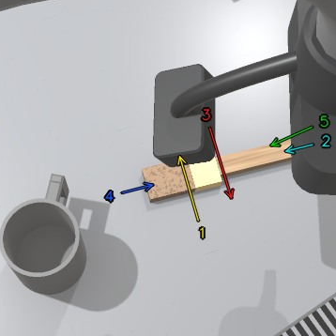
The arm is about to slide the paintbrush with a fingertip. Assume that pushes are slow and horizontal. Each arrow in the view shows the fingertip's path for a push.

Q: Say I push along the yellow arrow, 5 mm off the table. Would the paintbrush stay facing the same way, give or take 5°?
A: No.
